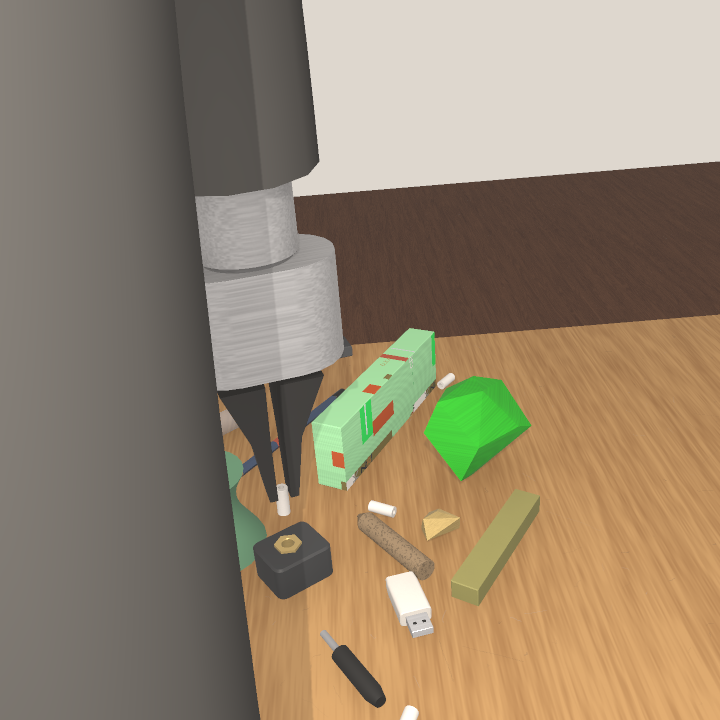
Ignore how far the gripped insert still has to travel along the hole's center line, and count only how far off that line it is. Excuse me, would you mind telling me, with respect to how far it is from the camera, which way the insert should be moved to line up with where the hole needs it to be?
Farther from the camera
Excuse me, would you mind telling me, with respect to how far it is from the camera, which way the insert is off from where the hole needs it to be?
Too near the camera
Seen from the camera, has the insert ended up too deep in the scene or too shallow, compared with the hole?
Too shallow
